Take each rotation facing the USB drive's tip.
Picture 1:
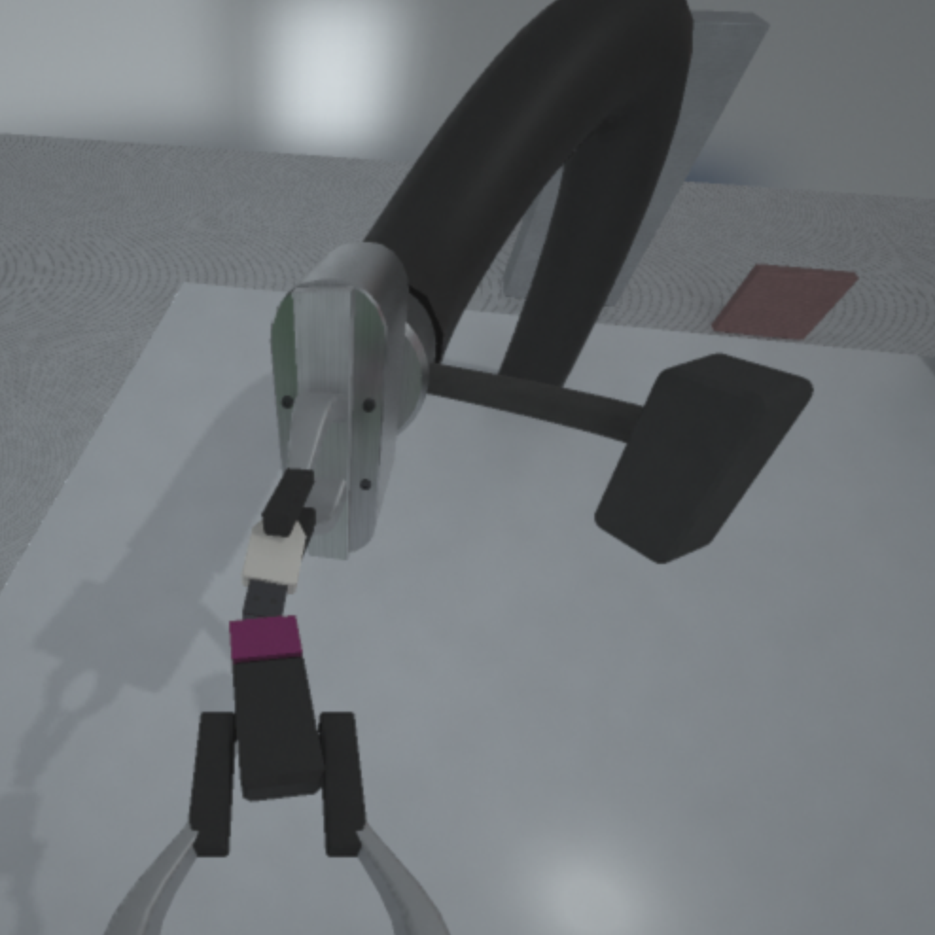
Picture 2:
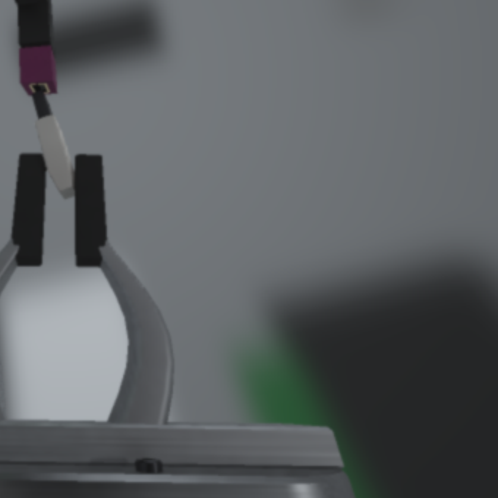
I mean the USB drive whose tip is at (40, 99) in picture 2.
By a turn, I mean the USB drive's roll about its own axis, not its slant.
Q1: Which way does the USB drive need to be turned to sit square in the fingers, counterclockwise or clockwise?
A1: counterclockwise
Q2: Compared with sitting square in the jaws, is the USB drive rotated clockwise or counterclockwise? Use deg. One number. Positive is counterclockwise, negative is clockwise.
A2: -11
